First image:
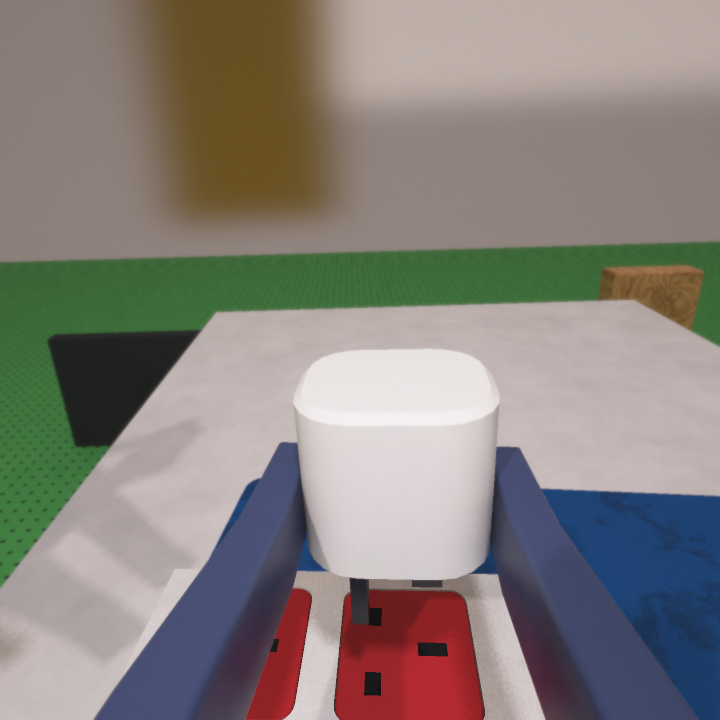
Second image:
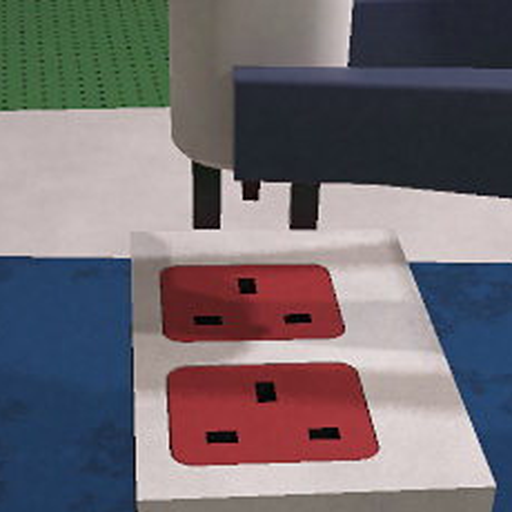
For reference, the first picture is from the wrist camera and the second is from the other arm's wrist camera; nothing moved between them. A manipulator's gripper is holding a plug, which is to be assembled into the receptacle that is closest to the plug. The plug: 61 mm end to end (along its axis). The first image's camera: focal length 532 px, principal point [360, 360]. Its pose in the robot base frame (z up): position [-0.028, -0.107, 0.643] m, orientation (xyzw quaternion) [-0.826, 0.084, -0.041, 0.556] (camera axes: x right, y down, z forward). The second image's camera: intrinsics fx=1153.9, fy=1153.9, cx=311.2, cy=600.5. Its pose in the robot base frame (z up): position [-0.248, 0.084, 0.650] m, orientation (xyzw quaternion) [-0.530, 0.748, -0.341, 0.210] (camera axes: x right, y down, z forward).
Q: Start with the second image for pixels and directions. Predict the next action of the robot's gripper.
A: Move the plug 2.2 mm away from the camera. Then guide it straight in.
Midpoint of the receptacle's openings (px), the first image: [406, 648]
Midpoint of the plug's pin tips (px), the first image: [399, 582]
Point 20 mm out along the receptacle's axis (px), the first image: [407, 596]
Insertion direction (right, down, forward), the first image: [0.03, 0.93, 0.38]
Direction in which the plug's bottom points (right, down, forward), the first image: [0.04, 0.92, 0.39]
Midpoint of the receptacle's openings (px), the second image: [249, 300]
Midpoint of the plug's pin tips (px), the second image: [252, 208]
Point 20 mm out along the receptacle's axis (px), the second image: [250, 224]
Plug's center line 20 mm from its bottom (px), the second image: [254, 122]
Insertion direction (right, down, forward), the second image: [-0.05, 0.73, 0.68]
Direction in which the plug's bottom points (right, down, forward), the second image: [-0.06, 0.72, 0.69]
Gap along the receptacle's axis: 25.0 mm
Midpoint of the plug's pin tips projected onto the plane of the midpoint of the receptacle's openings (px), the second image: [250, 304]
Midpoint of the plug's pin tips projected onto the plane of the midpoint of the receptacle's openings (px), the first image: [398, 648]
